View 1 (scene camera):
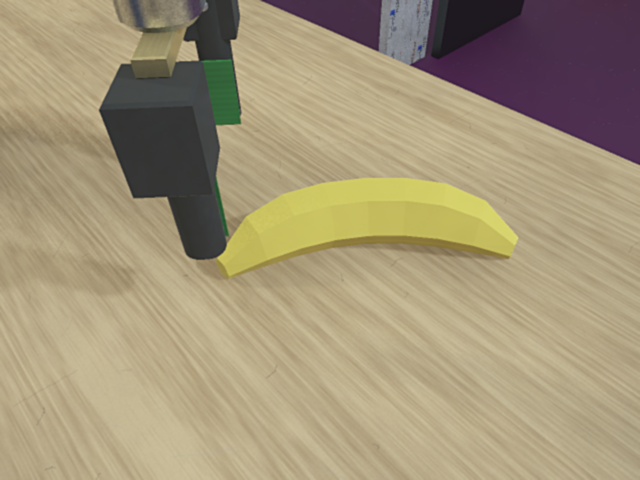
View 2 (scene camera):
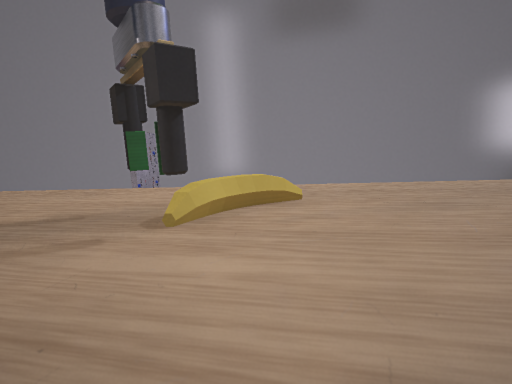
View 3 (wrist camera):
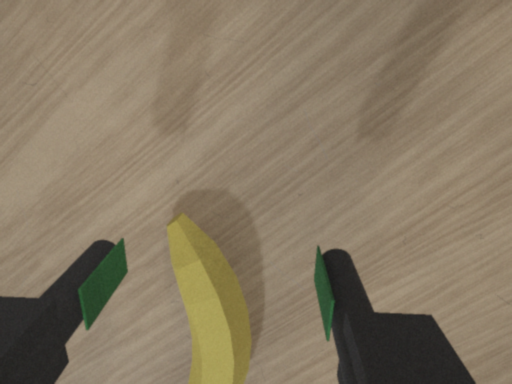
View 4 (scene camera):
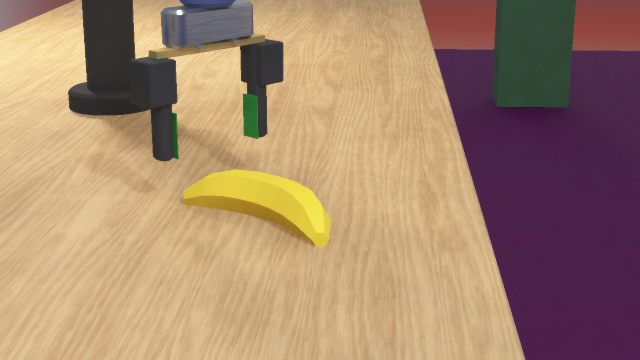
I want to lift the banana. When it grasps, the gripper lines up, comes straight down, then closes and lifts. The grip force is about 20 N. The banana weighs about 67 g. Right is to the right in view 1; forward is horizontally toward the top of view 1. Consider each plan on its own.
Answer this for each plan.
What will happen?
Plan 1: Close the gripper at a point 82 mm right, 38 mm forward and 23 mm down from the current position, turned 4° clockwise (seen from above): A finger hits the banana on the way in.
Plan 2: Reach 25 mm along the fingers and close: It slips out of the fingers as they lift.
